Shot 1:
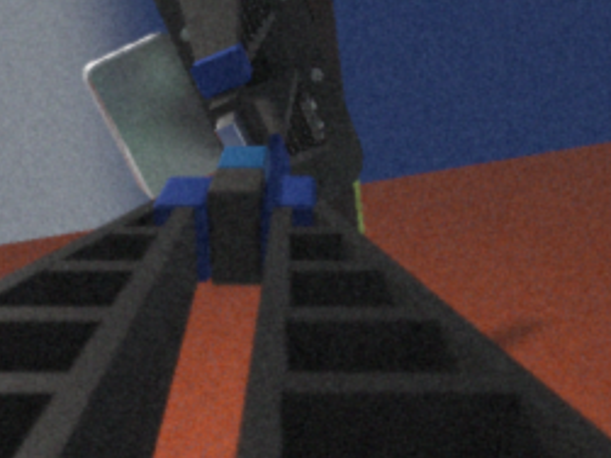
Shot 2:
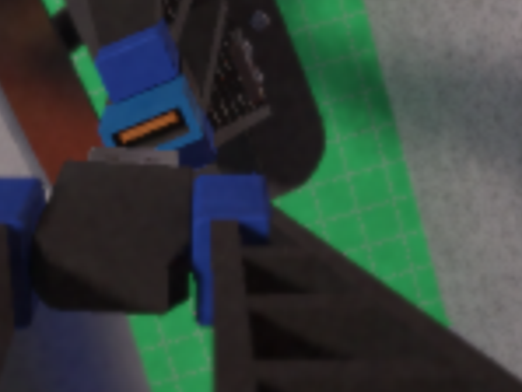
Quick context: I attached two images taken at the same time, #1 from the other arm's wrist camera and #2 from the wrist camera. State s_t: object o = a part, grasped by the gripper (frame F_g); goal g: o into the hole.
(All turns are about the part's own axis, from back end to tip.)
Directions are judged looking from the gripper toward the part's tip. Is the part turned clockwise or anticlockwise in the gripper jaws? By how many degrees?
4 deg clockwise
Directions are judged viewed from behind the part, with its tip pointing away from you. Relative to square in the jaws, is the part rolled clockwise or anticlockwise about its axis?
clockwise
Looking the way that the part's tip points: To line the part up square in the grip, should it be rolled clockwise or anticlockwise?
anticlockwise
